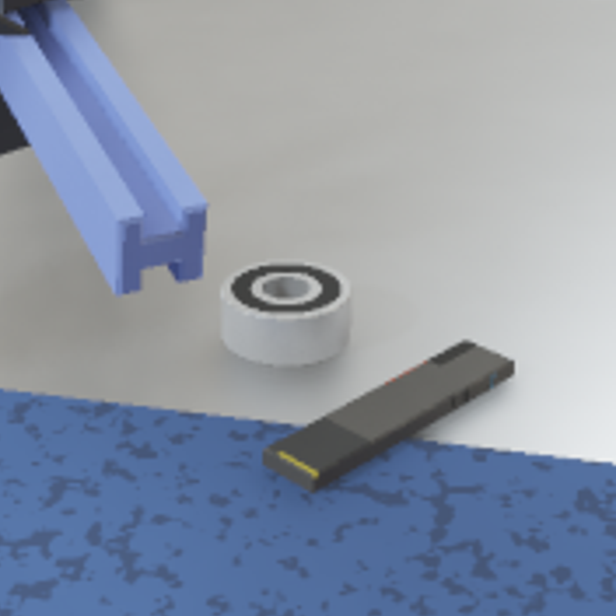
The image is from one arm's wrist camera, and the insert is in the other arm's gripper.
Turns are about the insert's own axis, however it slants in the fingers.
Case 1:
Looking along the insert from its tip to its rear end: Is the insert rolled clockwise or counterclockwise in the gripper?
clockwise
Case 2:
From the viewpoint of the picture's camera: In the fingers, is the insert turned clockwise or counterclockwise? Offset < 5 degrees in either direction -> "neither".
clockwise
